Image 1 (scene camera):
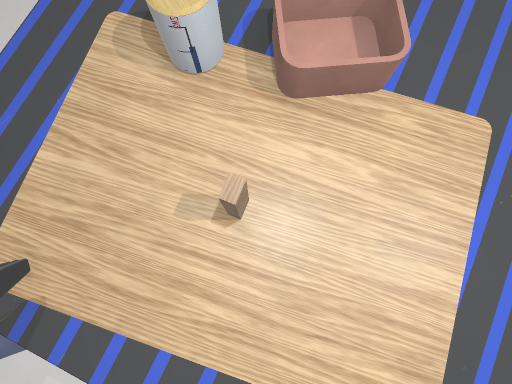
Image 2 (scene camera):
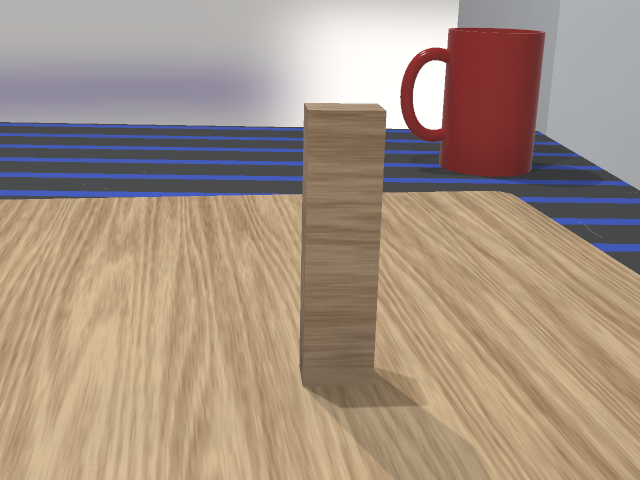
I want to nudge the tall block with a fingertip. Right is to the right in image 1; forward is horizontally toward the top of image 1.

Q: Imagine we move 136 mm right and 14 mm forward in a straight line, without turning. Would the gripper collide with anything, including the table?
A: No
